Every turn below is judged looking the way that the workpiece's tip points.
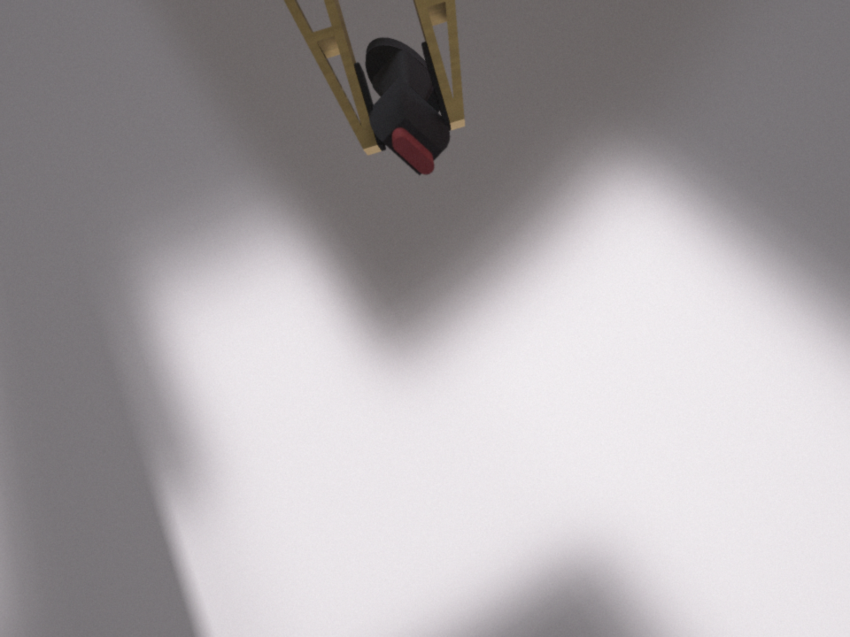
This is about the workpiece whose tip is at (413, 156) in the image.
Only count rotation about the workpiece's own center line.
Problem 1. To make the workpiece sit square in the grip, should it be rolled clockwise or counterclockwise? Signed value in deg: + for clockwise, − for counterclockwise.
-30.8
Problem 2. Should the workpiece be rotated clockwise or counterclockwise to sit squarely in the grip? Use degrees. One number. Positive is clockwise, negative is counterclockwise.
-30.8
